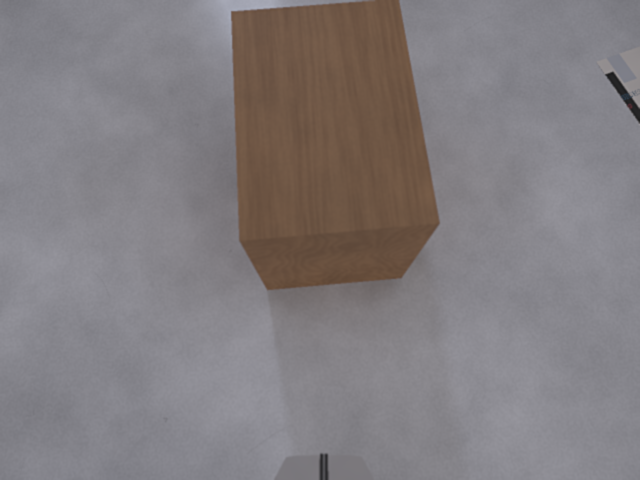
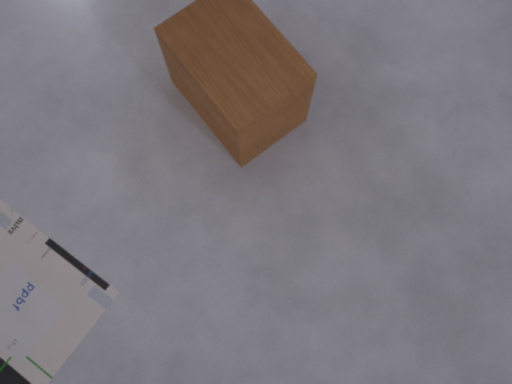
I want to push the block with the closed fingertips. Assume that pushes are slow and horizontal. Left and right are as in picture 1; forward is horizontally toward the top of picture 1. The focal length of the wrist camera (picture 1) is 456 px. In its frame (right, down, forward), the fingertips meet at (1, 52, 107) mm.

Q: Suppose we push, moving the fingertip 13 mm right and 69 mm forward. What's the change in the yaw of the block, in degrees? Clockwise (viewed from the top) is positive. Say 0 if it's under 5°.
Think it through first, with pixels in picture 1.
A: The push goes from (323, 462) to (370, 193).
In picture 1, it goes mostly up.
The center of mass is at (325, 160). Projected to the push's height, it's at (326, 136).
The push's line passes right of the center of mass.
Pushing up, right of the center of mass, turns it counterclockwise.
Answer: -6

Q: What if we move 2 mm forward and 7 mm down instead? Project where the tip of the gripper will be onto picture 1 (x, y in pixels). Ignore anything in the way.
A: (325, 451)

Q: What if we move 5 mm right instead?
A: (345, 462)
